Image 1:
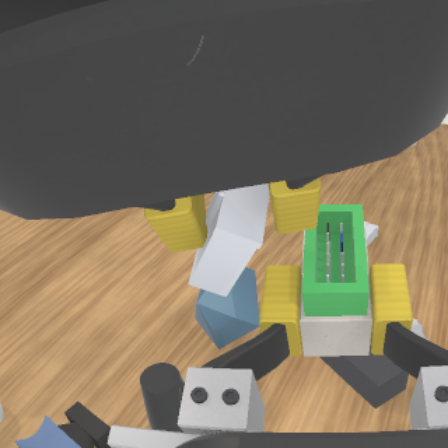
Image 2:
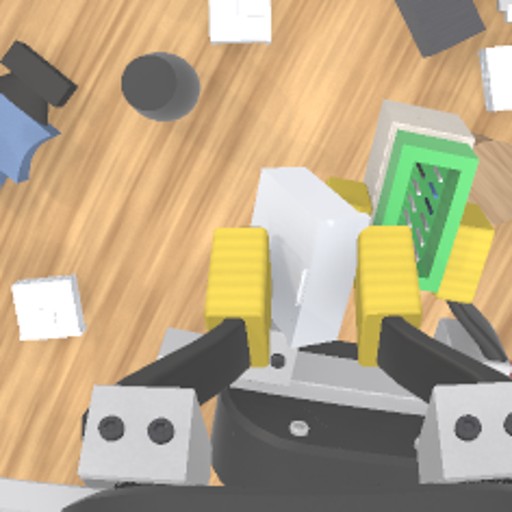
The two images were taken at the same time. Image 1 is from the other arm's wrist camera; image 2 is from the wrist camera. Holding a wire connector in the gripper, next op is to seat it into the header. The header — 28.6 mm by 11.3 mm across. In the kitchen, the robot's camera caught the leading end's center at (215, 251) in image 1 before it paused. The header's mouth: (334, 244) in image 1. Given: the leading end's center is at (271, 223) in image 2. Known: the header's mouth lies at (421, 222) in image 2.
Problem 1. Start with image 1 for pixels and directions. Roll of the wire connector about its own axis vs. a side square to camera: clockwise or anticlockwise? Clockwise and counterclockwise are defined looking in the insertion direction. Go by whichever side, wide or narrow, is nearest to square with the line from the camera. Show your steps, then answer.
Across its leading end, its midline runs from (197, 245) to (233, 257)
Square to the camera, that would run from (199, 242) to (232, 260)
So it's rolled about 12° anticlockwise
Final answer: anticlockwise
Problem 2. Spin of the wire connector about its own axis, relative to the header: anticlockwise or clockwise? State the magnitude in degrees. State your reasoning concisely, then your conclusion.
Across its leading end, its midline runs from (197, 245) to (233, 257)
Matched to the header, that would run from (197, 245) to (233, 257)
So it's rolled about 0°
Final answer: 0°
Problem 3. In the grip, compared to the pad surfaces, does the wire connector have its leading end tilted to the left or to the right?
left
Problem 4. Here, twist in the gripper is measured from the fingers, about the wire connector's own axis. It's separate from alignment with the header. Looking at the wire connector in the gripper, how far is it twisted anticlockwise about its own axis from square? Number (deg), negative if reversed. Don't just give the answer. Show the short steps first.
Across its leading end, its midline runs from (197, 245) to (233, 257)
Square in the fingers, that would run from (197, 249) to (233, 254)
So it's rolled about 14° clockwise
Final answer: -14
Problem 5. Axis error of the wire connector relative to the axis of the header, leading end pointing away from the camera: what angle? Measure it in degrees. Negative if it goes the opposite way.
7
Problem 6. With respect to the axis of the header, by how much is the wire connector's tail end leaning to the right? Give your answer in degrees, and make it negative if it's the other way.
29
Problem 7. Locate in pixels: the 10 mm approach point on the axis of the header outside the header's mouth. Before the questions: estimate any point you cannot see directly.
(334, 220)
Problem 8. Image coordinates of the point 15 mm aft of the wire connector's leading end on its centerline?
(233, 219)
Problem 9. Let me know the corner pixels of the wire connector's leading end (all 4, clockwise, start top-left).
(207, 211), (239, 223), (225, 297), (188, 285)
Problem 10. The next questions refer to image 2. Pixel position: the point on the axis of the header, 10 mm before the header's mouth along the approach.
(428, 241)
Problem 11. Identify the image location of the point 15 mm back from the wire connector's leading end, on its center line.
(303, 257)
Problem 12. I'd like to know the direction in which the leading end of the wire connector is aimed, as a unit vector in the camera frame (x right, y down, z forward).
[-0.48, -0.42, 0.77]
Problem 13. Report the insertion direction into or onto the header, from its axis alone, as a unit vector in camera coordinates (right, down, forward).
[0.02, -0.36, 0.93]
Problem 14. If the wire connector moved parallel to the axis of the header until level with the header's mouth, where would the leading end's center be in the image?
(272, 217)
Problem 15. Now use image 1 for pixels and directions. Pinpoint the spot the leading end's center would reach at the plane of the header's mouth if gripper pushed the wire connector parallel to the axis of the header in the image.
(218, 259)
